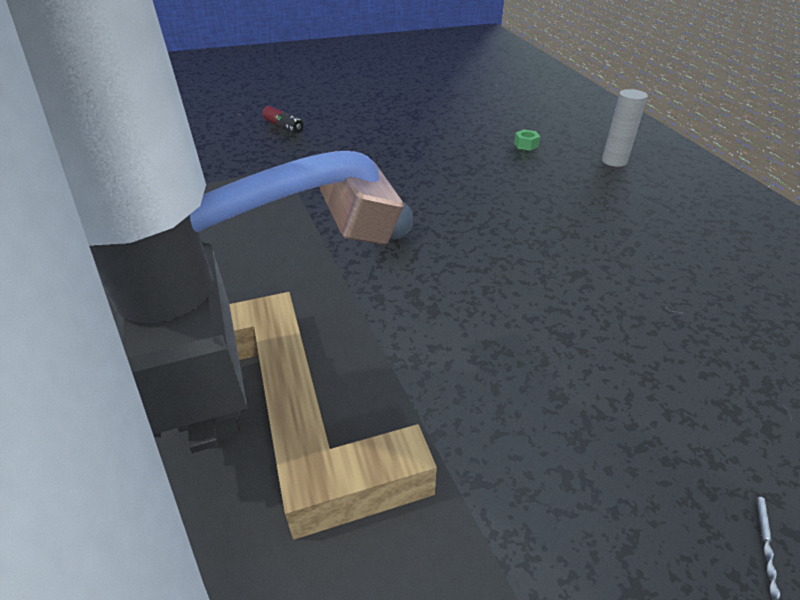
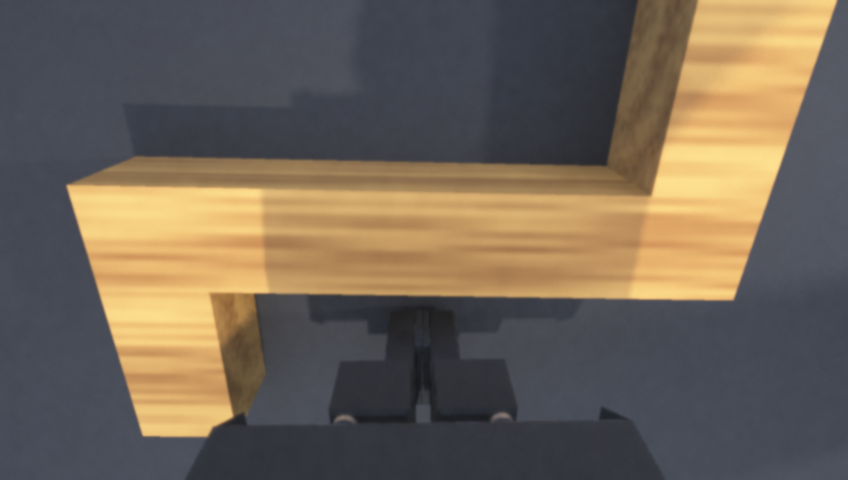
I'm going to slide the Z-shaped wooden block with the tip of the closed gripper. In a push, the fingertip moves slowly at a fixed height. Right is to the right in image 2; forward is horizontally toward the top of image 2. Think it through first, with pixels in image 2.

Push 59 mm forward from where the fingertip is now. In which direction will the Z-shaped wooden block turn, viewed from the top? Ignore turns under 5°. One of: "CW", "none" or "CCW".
Center of mass: (421, 225)
Path: (422, 339) to (420, 172)
The line of the push goes through the center of mass.
That leaves almost no lever to turn it.
Answer: none
